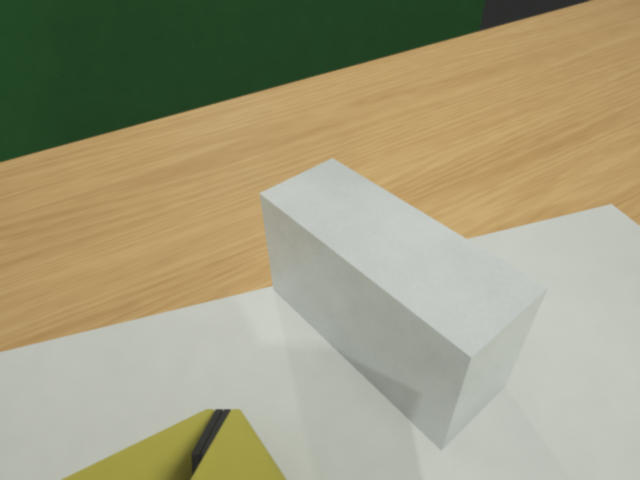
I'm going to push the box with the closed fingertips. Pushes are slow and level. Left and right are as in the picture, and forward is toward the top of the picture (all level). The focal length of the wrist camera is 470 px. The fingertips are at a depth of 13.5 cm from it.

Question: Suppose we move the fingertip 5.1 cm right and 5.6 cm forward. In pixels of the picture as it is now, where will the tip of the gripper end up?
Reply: [381, 280]

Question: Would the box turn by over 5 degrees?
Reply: Yes

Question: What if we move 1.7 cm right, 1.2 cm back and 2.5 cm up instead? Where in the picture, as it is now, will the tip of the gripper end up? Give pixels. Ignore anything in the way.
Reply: [269, 422]

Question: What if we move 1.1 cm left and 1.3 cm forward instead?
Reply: [194, 385]
